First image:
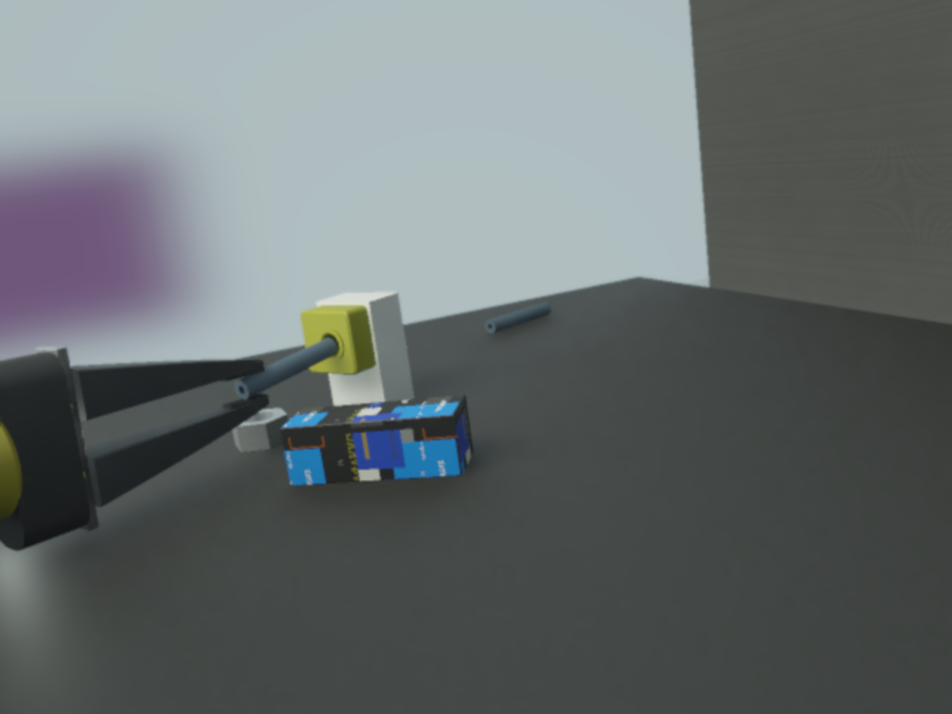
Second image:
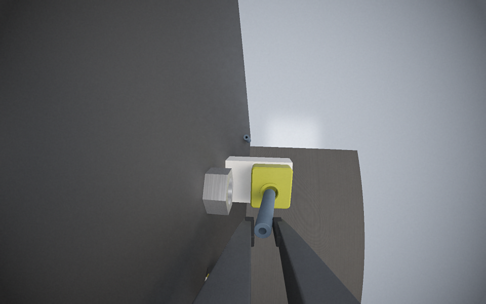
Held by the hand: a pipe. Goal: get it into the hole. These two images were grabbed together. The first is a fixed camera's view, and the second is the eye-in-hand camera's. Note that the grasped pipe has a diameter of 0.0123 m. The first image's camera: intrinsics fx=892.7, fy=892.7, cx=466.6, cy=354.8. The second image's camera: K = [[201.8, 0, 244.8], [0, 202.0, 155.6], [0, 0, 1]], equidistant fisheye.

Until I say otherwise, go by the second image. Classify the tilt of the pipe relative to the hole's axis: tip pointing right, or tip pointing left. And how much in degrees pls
right, 5.0°

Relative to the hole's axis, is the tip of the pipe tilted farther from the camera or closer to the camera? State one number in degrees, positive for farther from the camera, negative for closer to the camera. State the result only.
0.9
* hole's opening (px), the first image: (330, 345)
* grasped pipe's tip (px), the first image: (330, 346)
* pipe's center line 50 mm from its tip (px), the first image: (273, 374)
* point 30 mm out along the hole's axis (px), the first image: (296, 357)
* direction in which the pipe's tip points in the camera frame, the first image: [0.58, -0.34, 0.74]
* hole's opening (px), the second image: (270, 193)
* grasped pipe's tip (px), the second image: (269, 194)
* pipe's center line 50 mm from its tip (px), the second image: (265, 215)
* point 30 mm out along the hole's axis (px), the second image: (271, 204)
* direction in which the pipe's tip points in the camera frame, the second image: [0.17, -0.15, 0.97]
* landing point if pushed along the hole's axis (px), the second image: (269, 194)
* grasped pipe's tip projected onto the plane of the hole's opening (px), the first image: (331, 346)
